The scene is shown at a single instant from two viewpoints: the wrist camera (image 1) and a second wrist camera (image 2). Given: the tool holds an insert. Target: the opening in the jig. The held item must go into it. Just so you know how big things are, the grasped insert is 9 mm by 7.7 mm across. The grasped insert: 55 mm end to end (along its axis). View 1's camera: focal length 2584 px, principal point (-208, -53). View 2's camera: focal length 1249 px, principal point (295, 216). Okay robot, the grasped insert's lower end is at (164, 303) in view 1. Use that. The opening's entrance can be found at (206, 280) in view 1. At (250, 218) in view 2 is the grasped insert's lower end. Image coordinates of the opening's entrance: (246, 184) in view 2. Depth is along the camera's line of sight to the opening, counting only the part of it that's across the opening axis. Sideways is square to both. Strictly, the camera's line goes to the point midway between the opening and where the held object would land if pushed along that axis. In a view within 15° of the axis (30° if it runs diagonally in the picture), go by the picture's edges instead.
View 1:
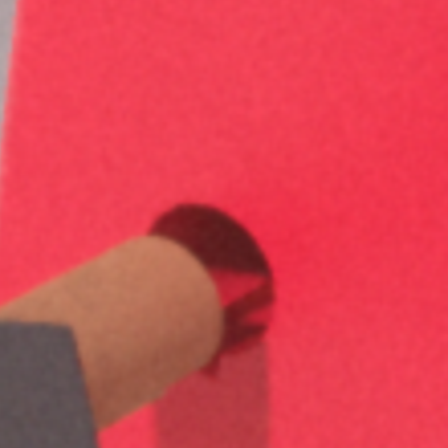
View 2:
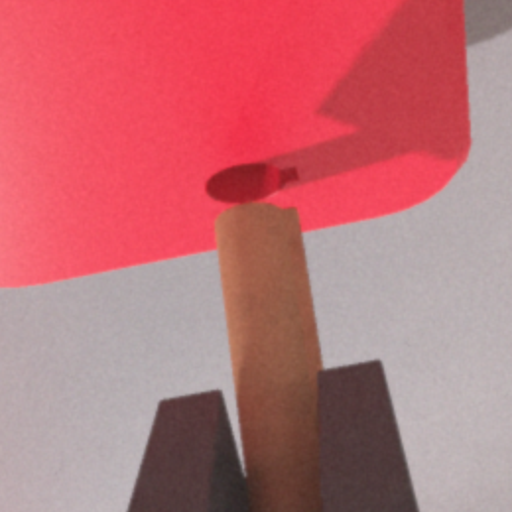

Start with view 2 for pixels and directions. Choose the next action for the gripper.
It's lined up and straight, so guide it straight in.
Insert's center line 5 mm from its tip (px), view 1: (110, 333)
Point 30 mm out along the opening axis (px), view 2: (284, 454)
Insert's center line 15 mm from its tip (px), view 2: (268, 349)
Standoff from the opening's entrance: 4 mm
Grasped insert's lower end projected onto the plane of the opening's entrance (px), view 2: (245, 184)
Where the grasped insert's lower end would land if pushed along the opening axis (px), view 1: (207, 279)
